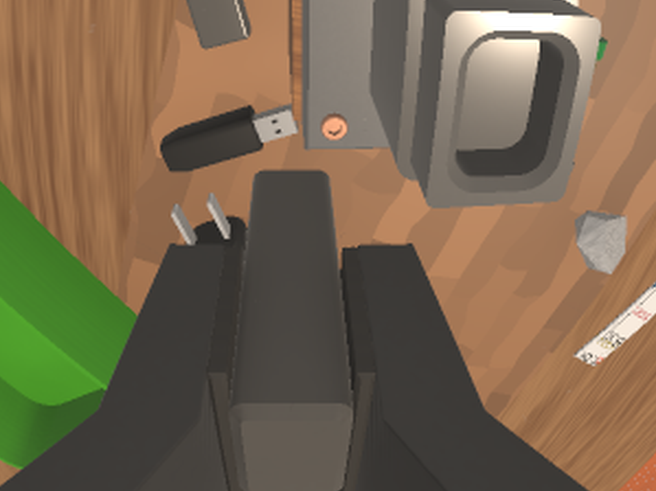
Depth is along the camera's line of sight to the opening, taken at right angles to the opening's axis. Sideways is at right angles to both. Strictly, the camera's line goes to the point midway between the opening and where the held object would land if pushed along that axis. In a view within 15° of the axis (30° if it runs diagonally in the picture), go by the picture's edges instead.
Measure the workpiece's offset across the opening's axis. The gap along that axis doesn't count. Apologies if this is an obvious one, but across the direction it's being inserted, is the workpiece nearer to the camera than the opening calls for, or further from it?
further
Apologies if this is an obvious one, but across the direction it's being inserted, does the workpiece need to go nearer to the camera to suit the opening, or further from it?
nearer
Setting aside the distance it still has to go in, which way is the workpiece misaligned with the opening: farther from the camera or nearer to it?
Farther
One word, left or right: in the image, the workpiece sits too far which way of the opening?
left
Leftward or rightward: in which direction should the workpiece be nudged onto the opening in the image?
Rightward
